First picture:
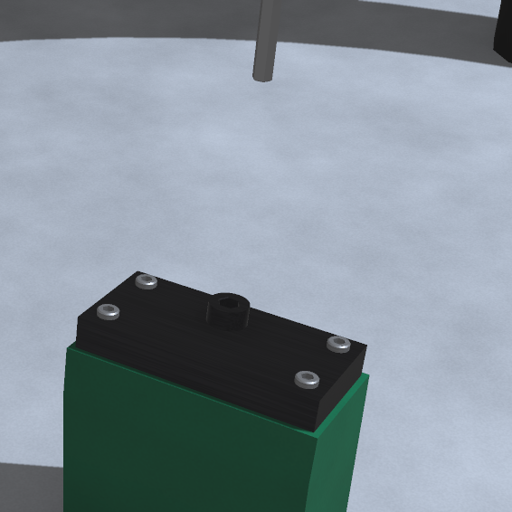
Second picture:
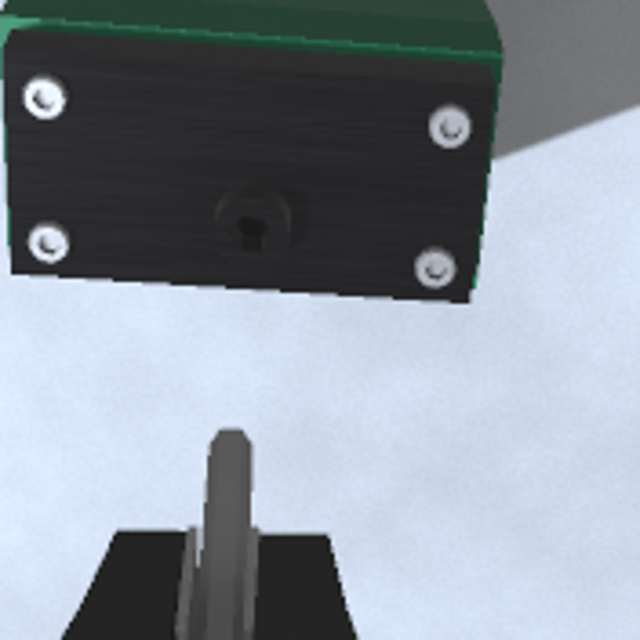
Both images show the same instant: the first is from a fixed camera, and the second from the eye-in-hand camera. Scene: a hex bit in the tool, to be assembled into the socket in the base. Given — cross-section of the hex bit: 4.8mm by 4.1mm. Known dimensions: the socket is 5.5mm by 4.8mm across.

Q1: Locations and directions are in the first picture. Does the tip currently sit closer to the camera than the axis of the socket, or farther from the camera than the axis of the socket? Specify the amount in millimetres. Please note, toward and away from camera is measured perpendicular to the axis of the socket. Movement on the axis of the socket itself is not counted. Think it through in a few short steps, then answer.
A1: The first picture: tip at (262, 79), socket at (229, 302)
The second picture: tip at (231, 444), socket at (251, 235)
Let g be the gap along the axis, d the offset away from the first picture's camera, and s the offset to the right in the first picture
s ≈ 0.3 mm
In the first picture it looks 50.7 mm out along the axis: 0.88 g + 0.47 d = 50.7
In the second picture it looks 22.3 mm out along the axis: 0.39 g + 0.84 d + 0.37 s = 22.3
Solving: g = 57.9 mm, d = -0.4 mm
So: closer, 0.4 mm
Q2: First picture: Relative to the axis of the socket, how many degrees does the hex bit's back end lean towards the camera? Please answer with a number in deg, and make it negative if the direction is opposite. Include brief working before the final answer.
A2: If it were straight, the hex bit would be seen about 71° from end-on
It's seen about 71° from end-on
Its back end leans 71 - 71 = 0°
So: 0
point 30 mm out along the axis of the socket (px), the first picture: (245, 190)
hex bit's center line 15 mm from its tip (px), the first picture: (269, 13)
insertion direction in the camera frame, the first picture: [-0.05, 0.86, 0.51]
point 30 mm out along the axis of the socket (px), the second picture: (243, 333)
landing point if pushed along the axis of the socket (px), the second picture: (249, 235)
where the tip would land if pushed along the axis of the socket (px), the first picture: (230, 302)
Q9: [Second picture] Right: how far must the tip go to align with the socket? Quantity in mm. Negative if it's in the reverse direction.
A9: 0.3
